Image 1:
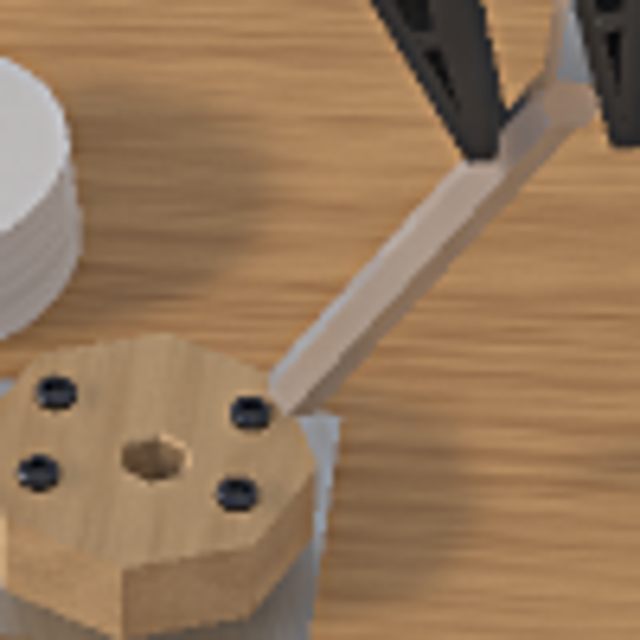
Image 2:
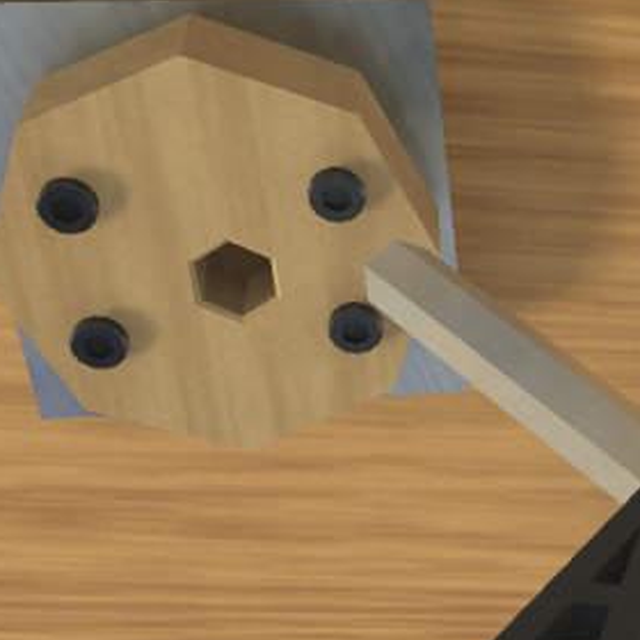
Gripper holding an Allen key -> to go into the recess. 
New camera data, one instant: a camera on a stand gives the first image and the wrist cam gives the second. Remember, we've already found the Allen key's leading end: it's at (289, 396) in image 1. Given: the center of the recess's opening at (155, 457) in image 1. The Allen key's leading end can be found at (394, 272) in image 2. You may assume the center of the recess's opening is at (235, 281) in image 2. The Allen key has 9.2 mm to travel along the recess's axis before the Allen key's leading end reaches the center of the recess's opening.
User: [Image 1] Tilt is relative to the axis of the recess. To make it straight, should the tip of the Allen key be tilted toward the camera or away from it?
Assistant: The tip should be tilted 5° toward the camera.
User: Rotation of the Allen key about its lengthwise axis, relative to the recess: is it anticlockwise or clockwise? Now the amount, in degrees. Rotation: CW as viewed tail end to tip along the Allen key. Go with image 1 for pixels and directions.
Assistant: 1° clockwise
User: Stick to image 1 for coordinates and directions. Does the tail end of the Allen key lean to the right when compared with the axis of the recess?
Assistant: yes
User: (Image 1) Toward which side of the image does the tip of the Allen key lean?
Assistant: Left
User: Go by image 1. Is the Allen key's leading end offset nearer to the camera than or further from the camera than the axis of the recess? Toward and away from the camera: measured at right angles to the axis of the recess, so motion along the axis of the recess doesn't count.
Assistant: further
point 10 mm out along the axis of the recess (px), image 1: (156, 401)
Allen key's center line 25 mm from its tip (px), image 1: (390, 284)
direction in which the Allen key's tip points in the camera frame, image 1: [-0.53, 0.55, 0.64]
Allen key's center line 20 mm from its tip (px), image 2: (499, 353)
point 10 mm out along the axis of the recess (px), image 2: (228, 324)
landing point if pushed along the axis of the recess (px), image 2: (394, 235)
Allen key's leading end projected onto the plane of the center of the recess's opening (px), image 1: (286, 448)
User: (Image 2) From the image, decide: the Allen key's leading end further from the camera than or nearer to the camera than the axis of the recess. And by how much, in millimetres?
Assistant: 7.7 mm nearer
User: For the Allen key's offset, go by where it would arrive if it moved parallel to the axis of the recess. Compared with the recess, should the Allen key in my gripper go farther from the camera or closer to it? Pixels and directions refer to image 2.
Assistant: It should go farther from the camera.
